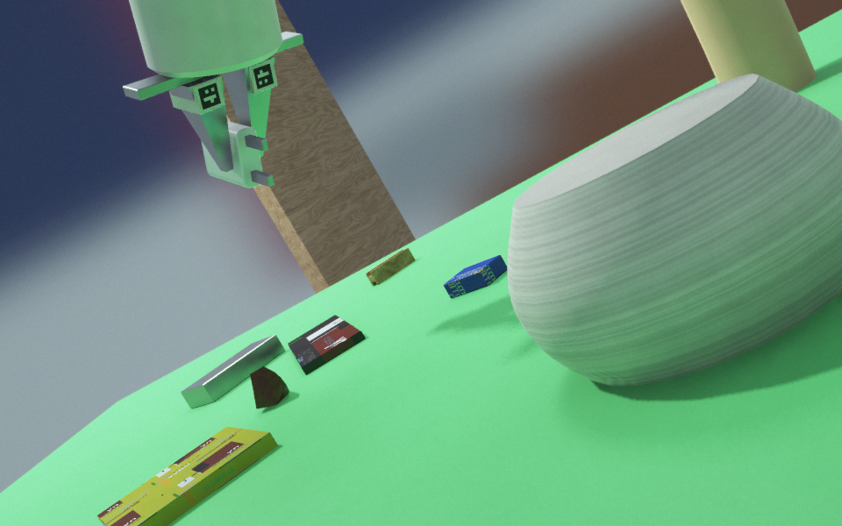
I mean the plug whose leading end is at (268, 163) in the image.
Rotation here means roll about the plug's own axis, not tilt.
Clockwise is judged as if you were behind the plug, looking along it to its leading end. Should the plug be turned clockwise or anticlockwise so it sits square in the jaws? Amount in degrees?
5° clockwise
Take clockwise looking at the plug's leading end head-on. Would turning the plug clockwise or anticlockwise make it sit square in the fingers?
Anticlockwise
